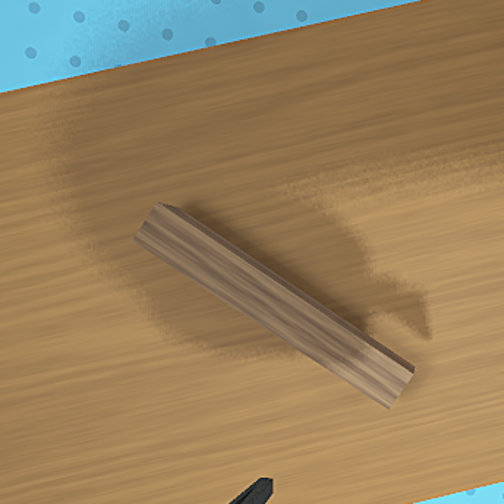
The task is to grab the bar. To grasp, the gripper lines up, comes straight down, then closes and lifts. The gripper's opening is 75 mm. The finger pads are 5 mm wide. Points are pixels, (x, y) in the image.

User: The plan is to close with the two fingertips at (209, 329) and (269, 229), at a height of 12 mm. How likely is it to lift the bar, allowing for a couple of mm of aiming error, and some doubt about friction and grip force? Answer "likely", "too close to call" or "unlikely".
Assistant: likely
